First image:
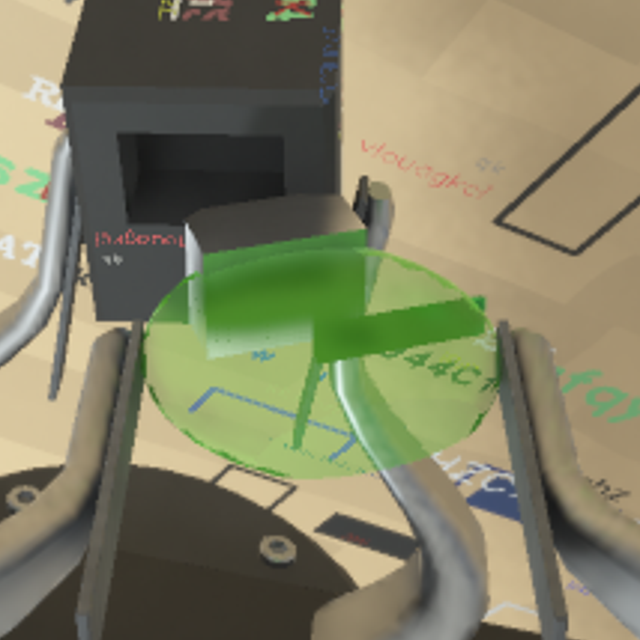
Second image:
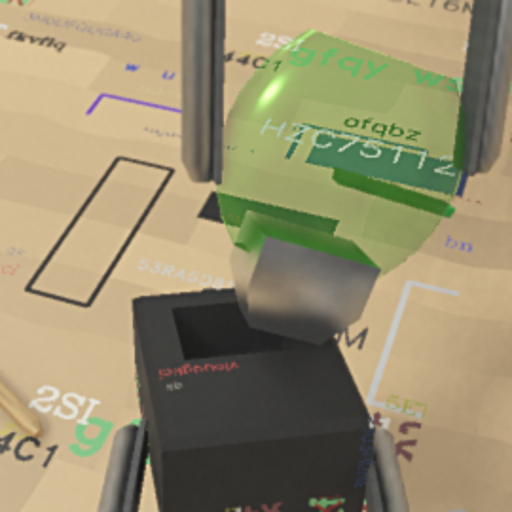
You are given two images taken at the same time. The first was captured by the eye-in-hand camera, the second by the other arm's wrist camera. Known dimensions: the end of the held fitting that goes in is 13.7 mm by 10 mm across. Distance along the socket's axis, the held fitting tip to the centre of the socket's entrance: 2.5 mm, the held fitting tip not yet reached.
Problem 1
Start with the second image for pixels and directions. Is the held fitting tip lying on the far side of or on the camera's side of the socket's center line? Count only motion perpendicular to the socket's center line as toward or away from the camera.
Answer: camera's side

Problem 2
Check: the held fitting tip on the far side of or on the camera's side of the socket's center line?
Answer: camera's side

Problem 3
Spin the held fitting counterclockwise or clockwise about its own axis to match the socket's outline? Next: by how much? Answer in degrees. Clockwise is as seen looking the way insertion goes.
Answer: 2 degrees counterclockwise

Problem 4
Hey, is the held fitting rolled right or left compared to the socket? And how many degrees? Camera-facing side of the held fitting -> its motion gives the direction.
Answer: 2 degrees left

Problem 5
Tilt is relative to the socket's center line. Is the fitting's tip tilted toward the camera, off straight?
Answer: Yes.

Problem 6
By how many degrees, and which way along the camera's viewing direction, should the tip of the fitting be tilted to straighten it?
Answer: 18° away from the camera

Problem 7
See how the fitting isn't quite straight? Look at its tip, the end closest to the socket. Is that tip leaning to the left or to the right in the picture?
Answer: Left

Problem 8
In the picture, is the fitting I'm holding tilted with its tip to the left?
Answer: Yes
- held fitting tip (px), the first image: (250, 233)
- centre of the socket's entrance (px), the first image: (203, 181)
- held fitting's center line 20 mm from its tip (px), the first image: (321, 353)
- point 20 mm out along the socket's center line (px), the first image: (176, 346)
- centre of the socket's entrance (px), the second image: (236, 327)
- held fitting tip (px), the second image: (278, 325)
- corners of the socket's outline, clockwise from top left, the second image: (171, 308), (284, 297), (305, 348), (184, 360)
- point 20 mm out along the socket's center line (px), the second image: (241, 176)
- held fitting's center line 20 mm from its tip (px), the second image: (342, 160)
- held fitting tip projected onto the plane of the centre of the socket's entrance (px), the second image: (277, 342)
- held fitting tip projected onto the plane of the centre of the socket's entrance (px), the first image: (252, 214)
